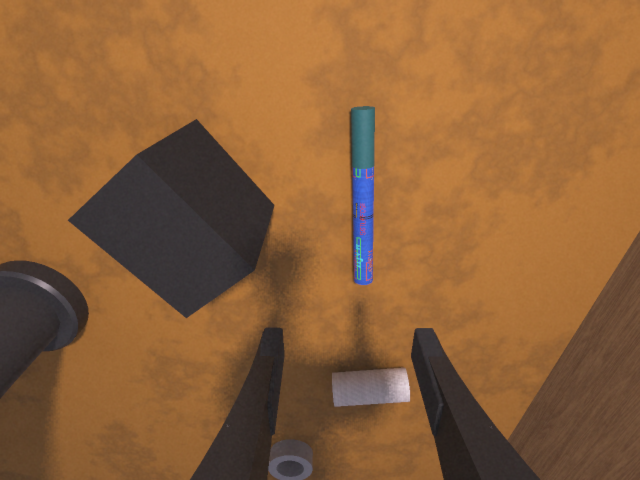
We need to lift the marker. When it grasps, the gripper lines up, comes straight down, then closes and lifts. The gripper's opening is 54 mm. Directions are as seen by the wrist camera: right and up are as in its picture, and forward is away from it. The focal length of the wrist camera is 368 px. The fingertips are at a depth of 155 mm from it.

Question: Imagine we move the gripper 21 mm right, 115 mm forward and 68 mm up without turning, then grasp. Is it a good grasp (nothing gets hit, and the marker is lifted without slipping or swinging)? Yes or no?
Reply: No
